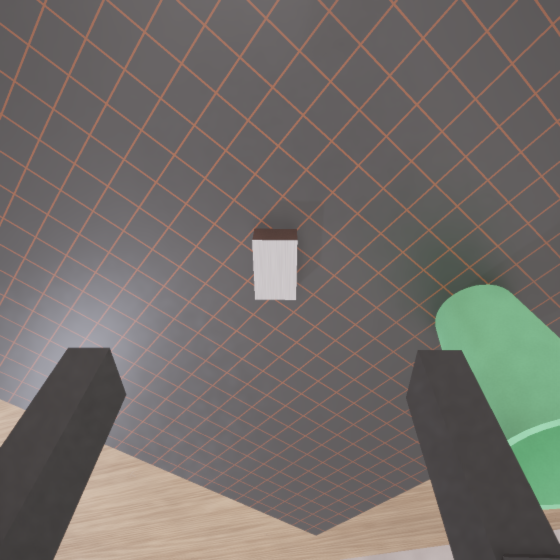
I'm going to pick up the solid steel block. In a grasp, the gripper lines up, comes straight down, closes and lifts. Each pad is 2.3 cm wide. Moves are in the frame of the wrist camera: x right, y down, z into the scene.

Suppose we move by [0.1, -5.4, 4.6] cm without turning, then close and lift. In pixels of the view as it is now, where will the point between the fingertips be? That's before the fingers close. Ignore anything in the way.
[269, 230]

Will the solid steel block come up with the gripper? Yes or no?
Yes
